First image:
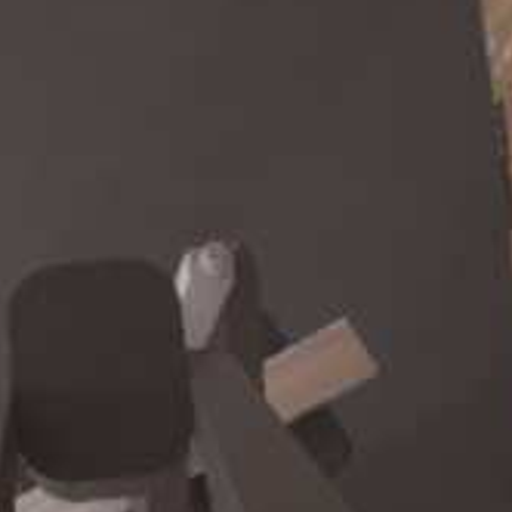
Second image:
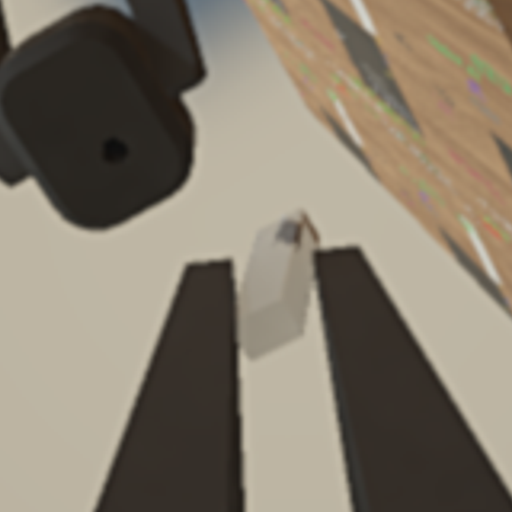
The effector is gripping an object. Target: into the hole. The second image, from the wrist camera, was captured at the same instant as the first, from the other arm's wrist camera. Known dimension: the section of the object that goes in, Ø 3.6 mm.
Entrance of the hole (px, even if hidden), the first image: [112, 372]
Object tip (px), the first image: [215, 251]
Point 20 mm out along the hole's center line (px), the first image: [116, 408]
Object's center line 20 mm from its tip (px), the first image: [195, 303]
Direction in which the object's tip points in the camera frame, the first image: [0.12, -0.39, -0.91]
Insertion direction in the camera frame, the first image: [0.00, -0.33, -0.94]
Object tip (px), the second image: [292, 223]
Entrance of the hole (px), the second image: [114, 151]
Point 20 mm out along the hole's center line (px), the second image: [101, 196]
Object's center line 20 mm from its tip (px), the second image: [277, 280]
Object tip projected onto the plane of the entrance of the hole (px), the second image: [289, 206]
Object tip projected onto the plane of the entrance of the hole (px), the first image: [218, 233]
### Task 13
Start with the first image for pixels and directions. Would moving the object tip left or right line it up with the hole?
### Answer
Left
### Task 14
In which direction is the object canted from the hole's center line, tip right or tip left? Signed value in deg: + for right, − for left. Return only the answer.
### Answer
7
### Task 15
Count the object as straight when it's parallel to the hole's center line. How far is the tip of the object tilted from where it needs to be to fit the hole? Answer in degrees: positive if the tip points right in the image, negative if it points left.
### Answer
+7°
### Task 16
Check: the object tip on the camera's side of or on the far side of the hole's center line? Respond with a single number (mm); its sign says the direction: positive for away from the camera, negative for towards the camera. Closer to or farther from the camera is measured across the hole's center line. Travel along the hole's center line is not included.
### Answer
22.6
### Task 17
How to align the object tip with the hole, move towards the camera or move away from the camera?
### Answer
Towards
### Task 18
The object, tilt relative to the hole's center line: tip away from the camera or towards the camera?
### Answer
Away
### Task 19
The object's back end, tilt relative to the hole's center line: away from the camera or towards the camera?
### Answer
Towards
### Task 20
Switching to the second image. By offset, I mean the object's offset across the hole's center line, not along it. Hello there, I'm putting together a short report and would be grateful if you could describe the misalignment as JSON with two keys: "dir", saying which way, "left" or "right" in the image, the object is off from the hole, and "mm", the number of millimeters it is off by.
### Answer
{"dir": "right", "mm": 26.1}
